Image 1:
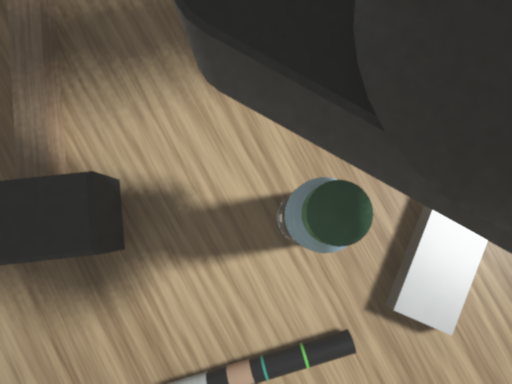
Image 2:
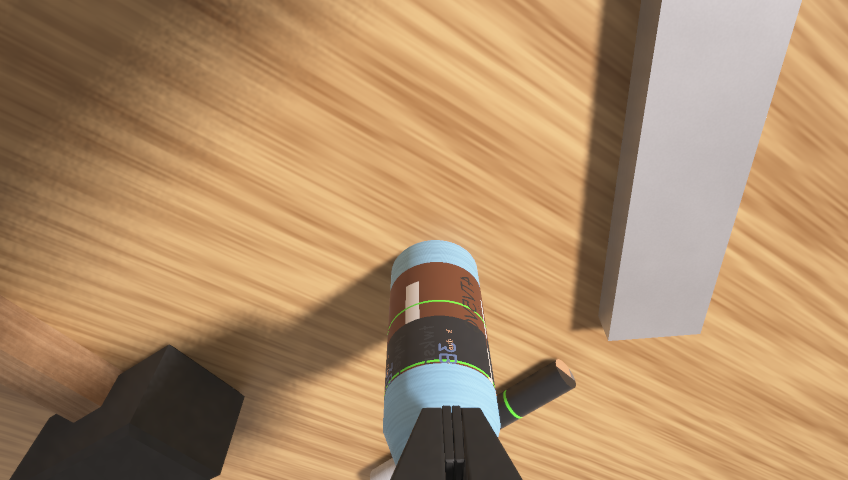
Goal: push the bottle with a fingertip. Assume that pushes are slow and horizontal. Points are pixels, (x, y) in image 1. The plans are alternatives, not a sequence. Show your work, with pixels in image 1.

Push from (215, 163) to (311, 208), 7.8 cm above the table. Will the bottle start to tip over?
Center of mass: (315, 216)
The push is 7.8 cm up, and the edge of the base is 1.9 cm past the center of mass.
Tipping takes table friction over about 0.2, and most tables have more.
Answer: Yes.

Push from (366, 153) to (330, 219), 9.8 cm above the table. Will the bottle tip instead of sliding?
Center of mass: (315, 216)
The push is 9.8 cm up, and the edge of the base is 1.9 cm past the center of mass.
Tipping takes table friction over about 0.2, and most tables have more.
Answer: Yes
